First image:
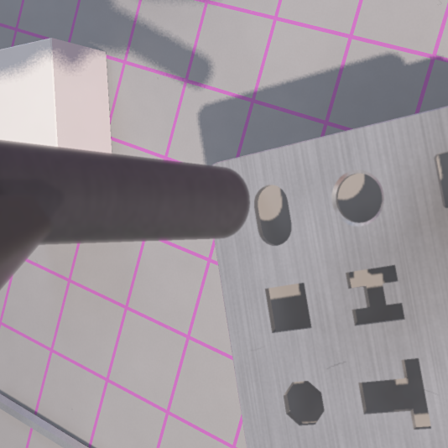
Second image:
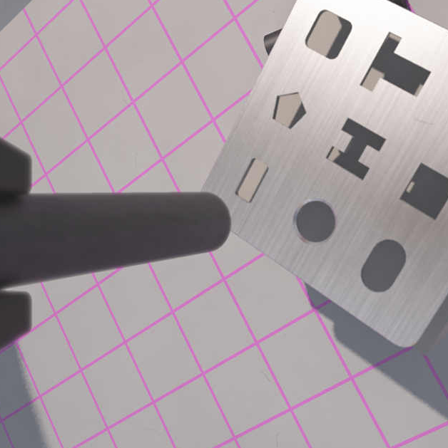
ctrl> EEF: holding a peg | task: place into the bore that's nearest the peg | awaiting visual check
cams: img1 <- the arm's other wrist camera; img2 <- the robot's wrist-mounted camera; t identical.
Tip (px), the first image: [219, 202]
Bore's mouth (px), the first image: [357, 198]
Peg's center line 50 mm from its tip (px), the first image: [28, 194]
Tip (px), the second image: [204, 222]
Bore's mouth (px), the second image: [314, 221]
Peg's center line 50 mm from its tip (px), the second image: [52, 236]
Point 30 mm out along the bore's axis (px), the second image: [279, 221]
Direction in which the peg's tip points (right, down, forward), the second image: [0.39, -0.08, 0.92]
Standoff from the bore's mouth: 76.4 mm
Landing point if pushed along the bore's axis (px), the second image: [317, 221]
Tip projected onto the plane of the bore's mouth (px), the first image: [355, 200]

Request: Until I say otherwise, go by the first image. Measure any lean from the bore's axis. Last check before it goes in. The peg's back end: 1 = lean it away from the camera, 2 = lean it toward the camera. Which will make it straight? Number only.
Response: 2

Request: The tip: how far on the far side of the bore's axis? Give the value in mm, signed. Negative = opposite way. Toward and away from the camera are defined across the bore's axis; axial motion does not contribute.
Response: 0.8

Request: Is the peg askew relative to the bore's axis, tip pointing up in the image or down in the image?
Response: Down
